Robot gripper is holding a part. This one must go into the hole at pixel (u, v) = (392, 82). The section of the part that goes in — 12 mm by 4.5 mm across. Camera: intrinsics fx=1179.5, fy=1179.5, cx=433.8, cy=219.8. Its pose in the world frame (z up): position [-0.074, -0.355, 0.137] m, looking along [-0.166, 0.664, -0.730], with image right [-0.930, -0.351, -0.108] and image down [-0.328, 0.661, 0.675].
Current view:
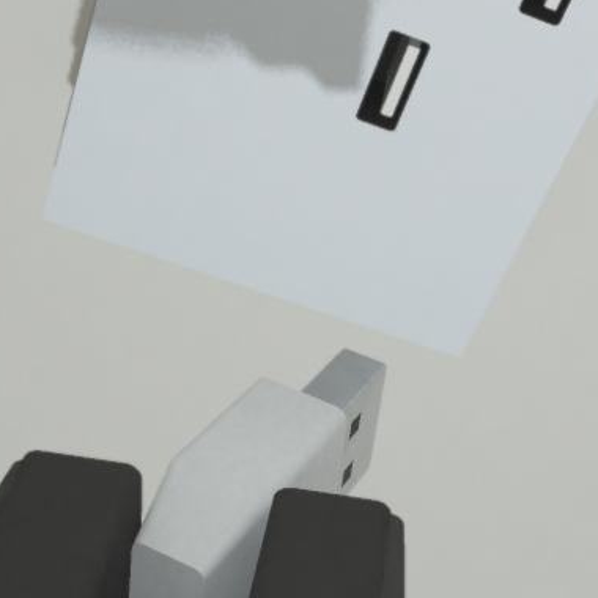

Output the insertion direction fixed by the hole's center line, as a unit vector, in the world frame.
[0.00, 0.18, -0.98]

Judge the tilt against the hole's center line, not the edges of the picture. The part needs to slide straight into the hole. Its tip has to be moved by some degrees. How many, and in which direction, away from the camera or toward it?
6 degrees, toward the camera.

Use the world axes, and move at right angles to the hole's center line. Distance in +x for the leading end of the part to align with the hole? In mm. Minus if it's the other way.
+4

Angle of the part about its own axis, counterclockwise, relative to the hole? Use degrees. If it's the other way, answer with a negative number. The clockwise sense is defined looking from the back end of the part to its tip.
+14

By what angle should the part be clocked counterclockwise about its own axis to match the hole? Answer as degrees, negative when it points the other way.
-14

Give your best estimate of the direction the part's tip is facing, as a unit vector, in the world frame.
[-0.38, 0.18, -0.91]

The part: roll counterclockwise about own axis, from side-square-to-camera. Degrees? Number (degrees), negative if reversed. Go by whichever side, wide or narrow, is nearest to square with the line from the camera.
+26

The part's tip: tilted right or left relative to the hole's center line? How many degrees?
right, 22°

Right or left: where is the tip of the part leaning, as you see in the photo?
right

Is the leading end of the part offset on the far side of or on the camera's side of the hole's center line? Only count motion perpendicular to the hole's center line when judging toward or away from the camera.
far side

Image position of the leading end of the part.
(357, 408)

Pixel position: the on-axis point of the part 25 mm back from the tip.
(205, 577)

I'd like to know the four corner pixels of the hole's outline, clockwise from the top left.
(390, 28), (432, 44), (394, 133), (354, 118)

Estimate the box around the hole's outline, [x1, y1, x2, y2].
[354, 28, 432, 133]

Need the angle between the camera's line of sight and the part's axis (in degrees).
41°

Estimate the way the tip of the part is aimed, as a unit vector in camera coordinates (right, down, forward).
[0.39, -0.37, 0.84]

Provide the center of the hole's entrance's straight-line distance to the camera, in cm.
14.0 cm

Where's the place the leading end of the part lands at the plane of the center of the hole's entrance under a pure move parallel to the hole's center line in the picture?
(391, 166)

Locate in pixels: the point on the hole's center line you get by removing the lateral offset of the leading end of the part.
(356, 308)
